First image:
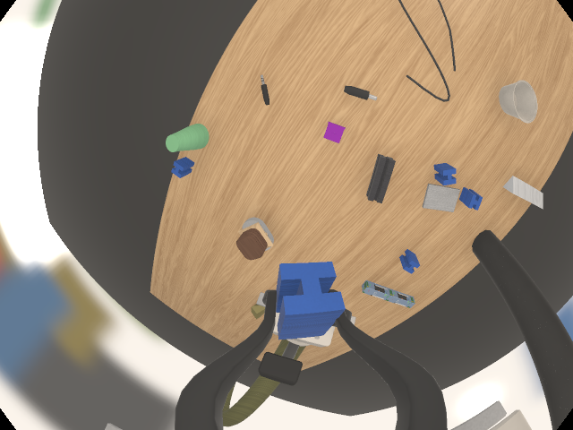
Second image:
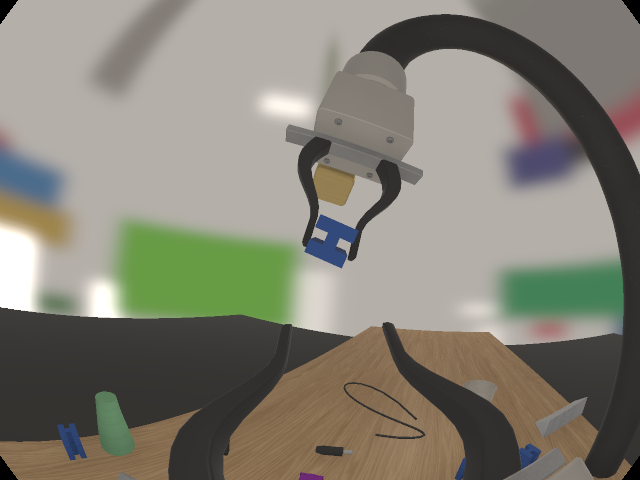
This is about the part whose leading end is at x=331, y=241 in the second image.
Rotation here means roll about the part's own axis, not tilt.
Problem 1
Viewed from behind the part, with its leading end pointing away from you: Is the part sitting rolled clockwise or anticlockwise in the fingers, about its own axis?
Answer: anticlockwise
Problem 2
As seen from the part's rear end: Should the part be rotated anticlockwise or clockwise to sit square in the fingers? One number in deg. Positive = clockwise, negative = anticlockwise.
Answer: +6.1
